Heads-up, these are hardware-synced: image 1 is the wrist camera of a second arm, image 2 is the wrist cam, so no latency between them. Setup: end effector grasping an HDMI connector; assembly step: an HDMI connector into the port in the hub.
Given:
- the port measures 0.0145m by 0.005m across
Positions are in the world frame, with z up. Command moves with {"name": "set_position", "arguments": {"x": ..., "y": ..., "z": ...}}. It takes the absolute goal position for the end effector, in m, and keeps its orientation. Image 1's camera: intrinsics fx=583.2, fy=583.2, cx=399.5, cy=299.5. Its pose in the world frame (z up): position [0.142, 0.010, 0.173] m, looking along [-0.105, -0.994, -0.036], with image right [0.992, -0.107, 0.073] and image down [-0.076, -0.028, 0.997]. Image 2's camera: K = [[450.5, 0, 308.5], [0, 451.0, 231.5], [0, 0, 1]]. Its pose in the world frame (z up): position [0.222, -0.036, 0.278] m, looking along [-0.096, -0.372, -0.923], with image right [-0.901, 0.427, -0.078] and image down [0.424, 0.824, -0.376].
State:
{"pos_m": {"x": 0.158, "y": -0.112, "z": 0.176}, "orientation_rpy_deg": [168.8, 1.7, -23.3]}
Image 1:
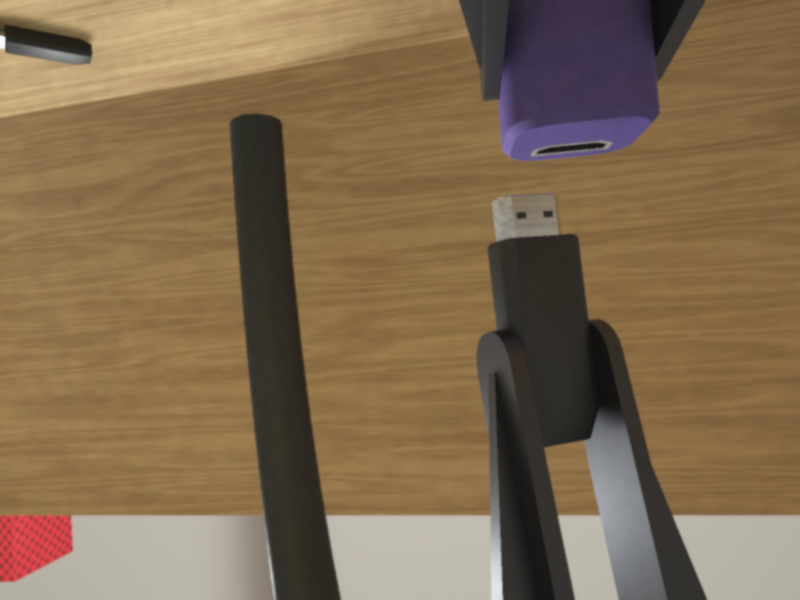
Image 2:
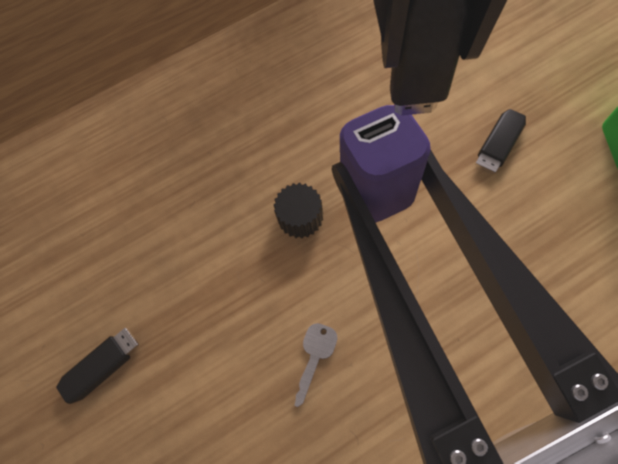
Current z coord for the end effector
0.176
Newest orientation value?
[168.8, 1.7, -23.3]
